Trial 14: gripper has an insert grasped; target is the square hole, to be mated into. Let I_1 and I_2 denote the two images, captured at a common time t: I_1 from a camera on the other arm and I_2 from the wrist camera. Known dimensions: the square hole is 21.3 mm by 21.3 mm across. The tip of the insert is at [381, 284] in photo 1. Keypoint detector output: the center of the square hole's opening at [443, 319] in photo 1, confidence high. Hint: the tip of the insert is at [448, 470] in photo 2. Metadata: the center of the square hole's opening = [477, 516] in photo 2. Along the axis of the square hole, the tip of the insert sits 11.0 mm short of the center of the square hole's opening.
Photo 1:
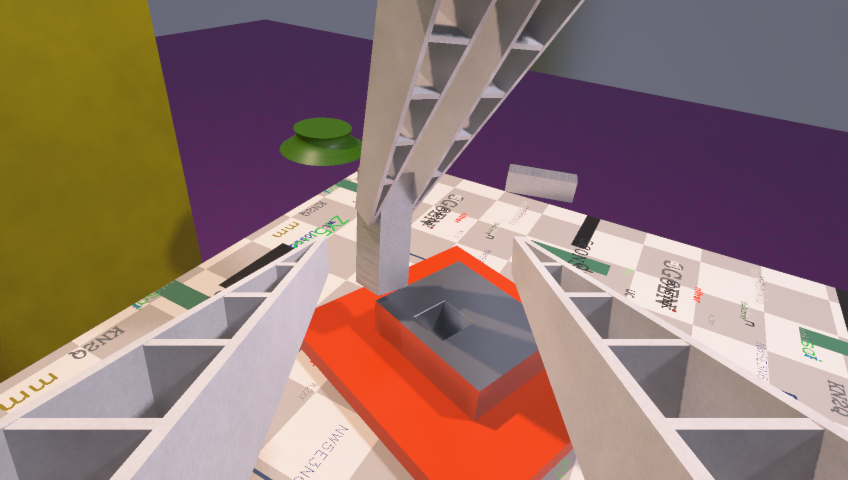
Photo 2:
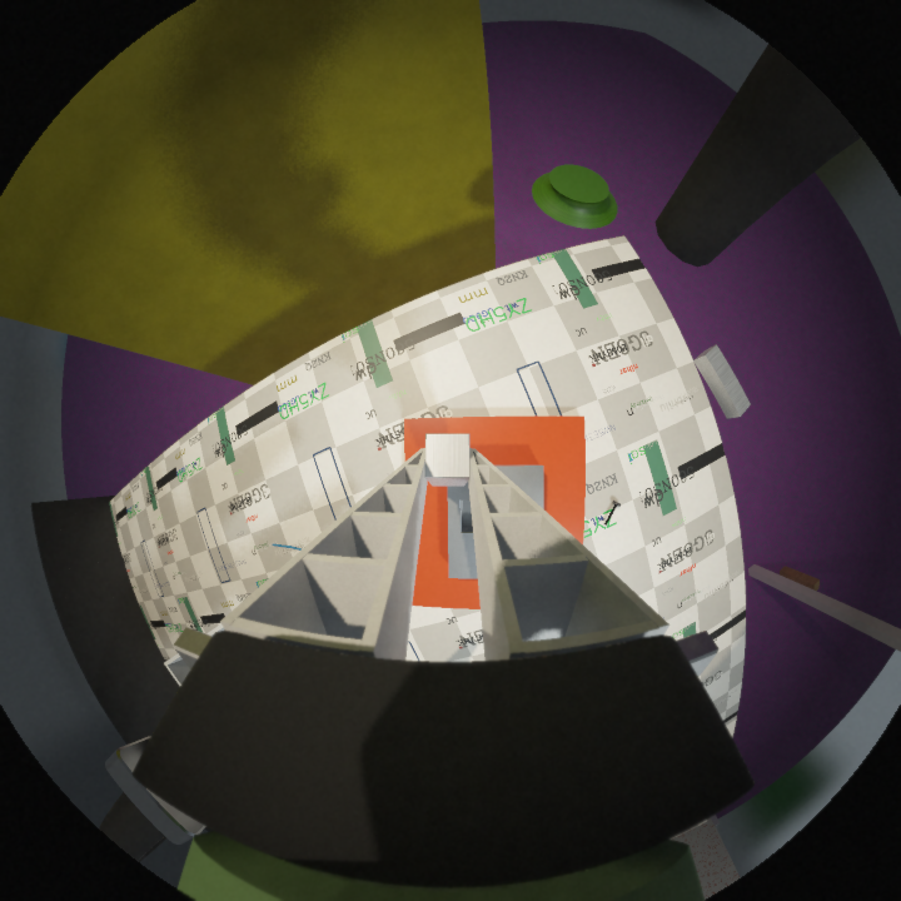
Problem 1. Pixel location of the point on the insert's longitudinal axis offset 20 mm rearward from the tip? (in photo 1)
[383, 248]

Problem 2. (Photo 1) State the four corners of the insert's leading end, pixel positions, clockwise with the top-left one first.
[356, 282], [385, 274], [406, 286], [378, 296]

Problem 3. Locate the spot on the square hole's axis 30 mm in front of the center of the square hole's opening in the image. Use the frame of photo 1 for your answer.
[449, 272]

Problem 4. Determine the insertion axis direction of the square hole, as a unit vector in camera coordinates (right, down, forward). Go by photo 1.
[-0.07, 0.84, 0.54]

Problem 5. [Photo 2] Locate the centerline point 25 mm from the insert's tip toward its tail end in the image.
[448, 465]

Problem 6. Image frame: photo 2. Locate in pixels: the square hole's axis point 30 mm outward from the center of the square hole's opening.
[474, 527]

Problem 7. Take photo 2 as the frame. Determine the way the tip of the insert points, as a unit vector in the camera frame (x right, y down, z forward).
[0.00, 0.17, 0.99]

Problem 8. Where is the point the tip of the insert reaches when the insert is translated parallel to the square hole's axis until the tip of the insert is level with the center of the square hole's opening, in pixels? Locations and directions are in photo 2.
[450, 469]

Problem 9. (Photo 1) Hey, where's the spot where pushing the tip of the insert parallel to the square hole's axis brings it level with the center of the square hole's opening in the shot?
[381, 300]

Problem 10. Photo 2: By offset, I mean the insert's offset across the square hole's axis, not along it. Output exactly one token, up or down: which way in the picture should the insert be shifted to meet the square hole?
down

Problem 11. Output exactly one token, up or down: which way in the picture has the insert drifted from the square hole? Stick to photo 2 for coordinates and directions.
up

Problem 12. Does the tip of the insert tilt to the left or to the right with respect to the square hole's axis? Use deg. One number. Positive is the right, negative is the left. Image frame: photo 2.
-7

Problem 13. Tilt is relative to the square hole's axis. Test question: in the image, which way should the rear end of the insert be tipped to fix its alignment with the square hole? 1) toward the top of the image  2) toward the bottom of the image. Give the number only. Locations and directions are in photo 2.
2

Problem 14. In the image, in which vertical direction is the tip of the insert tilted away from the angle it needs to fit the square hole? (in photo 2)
Down

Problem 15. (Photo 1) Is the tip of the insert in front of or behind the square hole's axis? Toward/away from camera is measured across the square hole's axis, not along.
behind

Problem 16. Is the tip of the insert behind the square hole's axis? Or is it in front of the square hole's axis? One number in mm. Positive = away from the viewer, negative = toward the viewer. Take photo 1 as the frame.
11

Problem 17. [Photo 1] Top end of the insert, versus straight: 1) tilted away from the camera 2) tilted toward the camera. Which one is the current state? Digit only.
1

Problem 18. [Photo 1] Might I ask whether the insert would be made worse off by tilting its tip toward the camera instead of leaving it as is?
Yes
